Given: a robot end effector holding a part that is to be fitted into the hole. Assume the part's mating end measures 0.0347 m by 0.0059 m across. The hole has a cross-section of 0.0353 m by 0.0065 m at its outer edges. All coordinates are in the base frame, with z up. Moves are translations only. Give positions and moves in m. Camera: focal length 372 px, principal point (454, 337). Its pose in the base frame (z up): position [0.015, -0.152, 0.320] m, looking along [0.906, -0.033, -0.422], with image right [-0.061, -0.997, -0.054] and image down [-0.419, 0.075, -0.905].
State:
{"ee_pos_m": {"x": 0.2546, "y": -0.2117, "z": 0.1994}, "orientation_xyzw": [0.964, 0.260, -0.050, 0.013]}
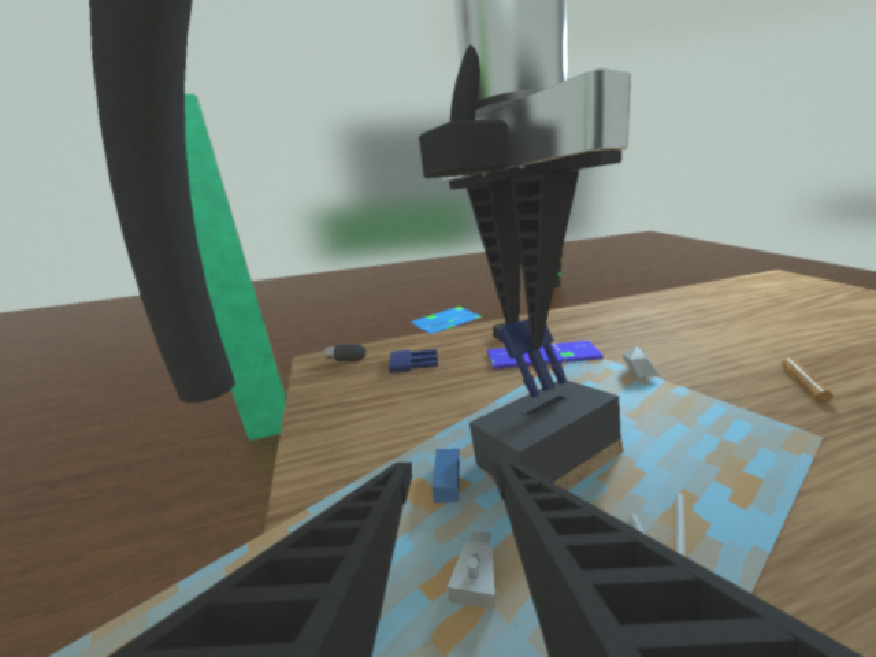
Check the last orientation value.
[0.964, 0.260, -0.050, 0.013]
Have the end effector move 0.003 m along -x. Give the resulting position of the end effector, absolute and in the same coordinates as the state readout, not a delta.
{"x": 0.2516, "y": -0.2117, "z": 0.1994}
